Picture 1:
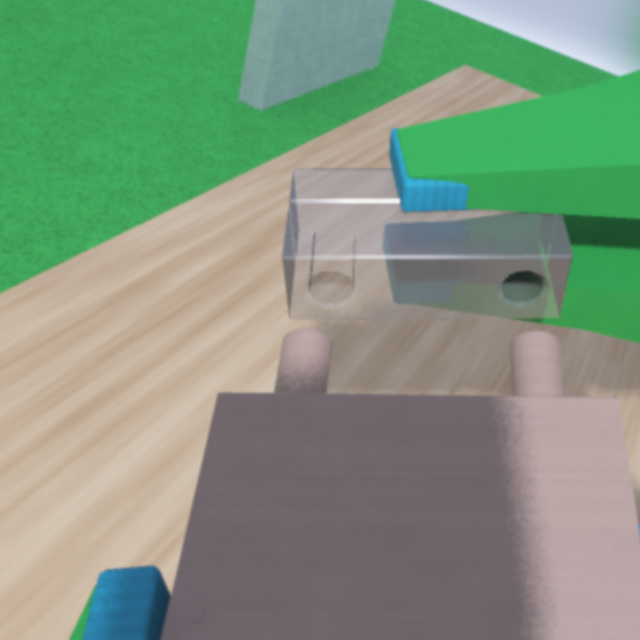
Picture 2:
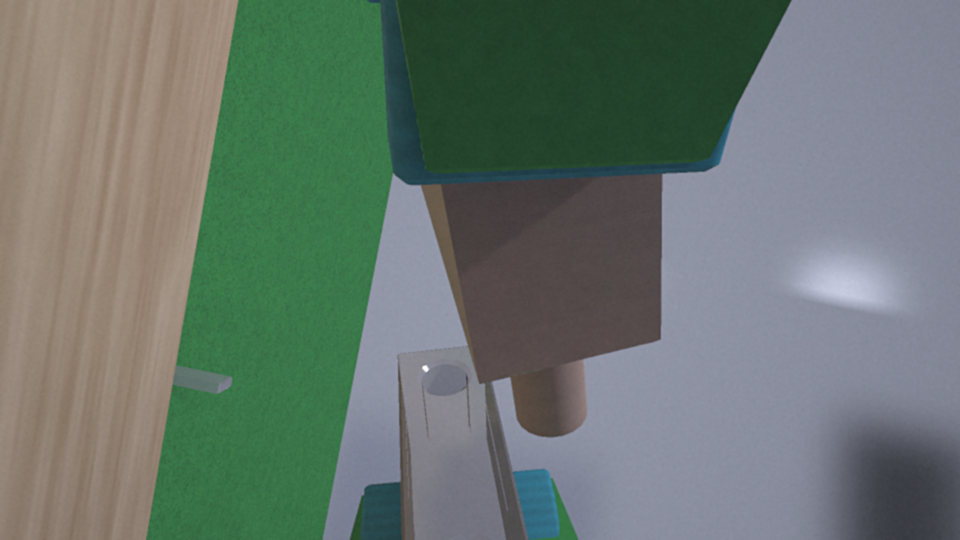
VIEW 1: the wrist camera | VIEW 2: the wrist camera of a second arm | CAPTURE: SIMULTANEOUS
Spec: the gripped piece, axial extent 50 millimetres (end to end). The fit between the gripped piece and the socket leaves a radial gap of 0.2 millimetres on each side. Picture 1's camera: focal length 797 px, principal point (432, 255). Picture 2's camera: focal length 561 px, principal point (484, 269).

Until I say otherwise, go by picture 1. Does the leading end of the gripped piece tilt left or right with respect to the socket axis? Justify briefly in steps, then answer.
Leading end at (421, 340)
30 mm back along its center line: (413, 562)
If it were straight, that would be at (432, 549)
The difference has a component of 20.7 px left
At about 9.16 px/mm, that's 20.7 / 9.16 = 2.3 mm
Its rear end leans asin(2.3 / 30) = 4° that way, so its leading end points right
Answer: right

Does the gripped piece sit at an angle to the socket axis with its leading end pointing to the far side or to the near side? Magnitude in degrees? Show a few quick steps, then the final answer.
Leading end at (421, 340)
30 mm back along its center line: (413, 562)
If it were straight, that would be at (432, 549)
The difference has a component of 14.2 px to the far side
At about 4.49 px/mm, that's 14.2 / 4.49 = 3.2 mm
Its rear end leans asin(3.2 / 30) = 6° that way, so its leading end points to the near side
Answer: 6° to the near side

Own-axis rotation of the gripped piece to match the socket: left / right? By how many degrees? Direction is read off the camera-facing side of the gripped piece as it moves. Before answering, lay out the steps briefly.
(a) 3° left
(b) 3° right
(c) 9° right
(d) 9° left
Across its leading end, its midline runs from (284, 339) to (558, 342)
Matched to the socket, that would run from (283, 335) to (557, 346)
So it's rolled about 3° left
Answer: b

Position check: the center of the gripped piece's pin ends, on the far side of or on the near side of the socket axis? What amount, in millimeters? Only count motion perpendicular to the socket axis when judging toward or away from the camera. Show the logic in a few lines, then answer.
Picture 1: leading end at (421, 340), socket at (427, 290)
Picture 2: leading end at (513, 328), socket at (454, 455)
Let g be the gap along the axis, d the offset away from picture 1's camera, and s the offset to the right in picture 1
s ≈ -1.4 mm
In picture 1 it looks 6.8 mm out along the axis: 0.7 g + 0.71 d + 0.01 s = 6.8
In picture 2 it looks 8.1 mm across the axis (right is positive): -0.99 d + 0.12 s = 8.1
Solving: g = 18.2 mm, d = -8.4 mm
Answer: 8.4 mm to the near side
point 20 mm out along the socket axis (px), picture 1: (434, 389)
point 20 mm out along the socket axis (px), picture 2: (445, 334)
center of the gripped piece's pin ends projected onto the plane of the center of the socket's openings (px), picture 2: (513, 435)
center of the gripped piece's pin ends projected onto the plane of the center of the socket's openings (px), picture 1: (416, 251)

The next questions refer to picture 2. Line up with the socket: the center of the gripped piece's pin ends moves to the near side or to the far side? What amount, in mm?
3.0 mm to the near side

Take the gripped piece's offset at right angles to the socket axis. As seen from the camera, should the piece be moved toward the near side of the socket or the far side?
near
